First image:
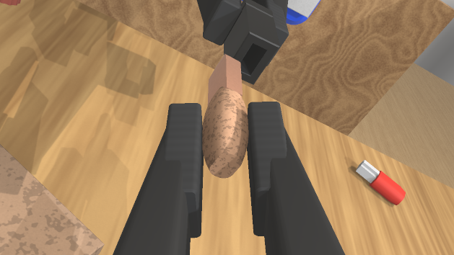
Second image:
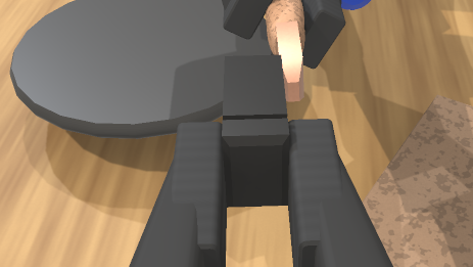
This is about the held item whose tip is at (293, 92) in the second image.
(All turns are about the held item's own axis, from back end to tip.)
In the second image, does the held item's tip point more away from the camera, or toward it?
Toward
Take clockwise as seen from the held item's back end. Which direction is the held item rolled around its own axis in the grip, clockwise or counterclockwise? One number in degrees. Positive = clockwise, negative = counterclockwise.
32
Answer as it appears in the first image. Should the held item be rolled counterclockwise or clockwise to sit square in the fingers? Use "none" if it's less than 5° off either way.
Counterclockwise
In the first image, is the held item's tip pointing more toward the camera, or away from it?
Away
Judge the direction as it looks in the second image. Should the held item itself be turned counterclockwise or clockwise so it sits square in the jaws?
Clockwise
